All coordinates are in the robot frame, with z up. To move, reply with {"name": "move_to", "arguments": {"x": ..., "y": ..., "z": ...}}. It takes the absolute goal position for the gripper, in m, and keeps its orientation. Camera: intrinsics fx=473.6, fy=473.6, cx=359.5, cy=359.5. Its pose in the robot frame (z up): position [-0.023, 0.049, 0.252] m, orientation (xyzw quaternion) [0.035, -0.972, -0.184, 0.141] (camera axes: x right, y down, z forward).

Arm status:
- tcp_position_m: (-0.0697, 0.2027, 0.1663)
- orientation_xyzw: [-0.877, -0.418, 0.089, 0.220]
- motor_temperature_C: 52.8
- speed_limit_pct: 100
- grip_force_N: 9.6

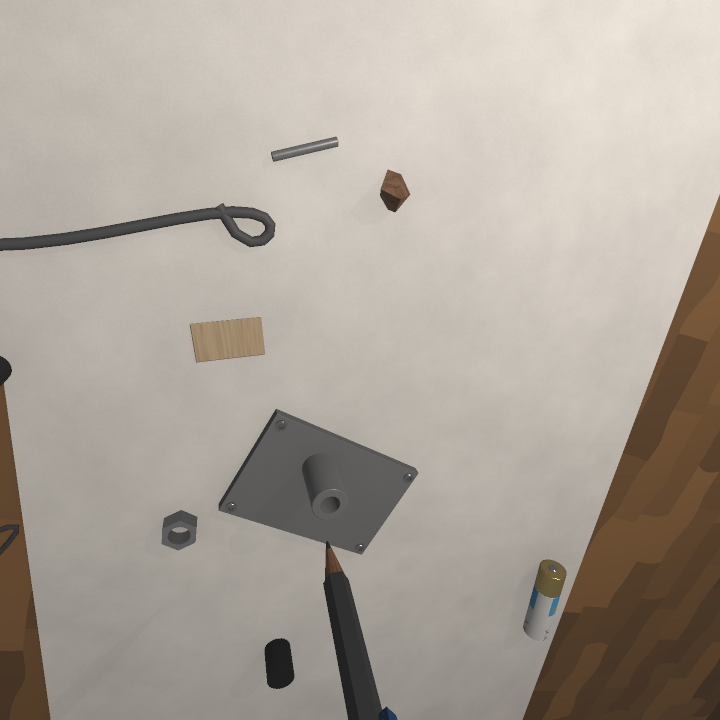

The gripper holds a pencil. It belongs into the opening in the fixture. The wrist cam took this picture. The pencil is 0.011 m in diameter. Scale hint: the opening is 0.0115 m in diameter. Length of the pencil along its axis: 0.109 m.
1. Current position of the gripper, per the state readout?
(-0.0697, 0.2027, 0.1663)
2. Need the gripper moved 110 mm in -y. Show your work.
Now at (-0.0697, 0.2027, 0.1663)
Move by (0.0000, -0.1100, 0.0000)
x: -0.0697 + 0.0000 = -0.0697
y: 0.2027 - 0.1100 = 0.0927
z: 0.1663 + 0.0000 = 0.1663
Answer: {"name": "move_to", "arguments": {"x": -0.0697, "y": 0.0927, "z": 0.1663}}
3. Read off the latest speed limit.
100%
